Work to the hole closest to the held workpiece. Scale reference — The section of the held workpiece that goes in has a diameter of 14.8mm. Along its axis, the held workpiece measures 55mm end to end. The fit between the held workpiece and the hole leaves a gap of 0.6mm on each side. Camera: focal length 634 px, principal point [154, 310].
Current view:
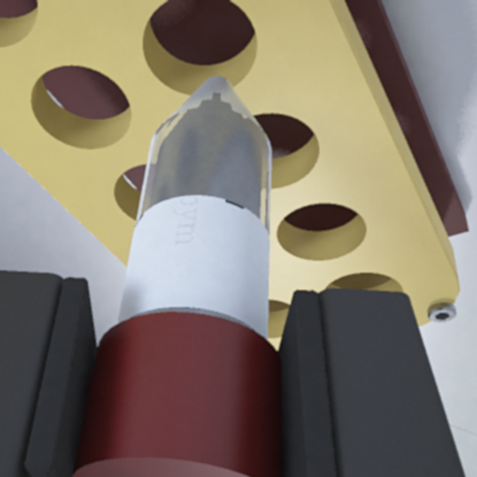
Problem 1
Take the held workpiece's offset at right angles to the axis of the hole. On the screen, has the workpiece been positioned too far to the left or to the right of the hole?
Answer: It has been positioned too far to the right.
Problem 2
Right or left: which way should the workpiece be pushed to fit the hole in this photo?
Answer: It should be pushed to the left.
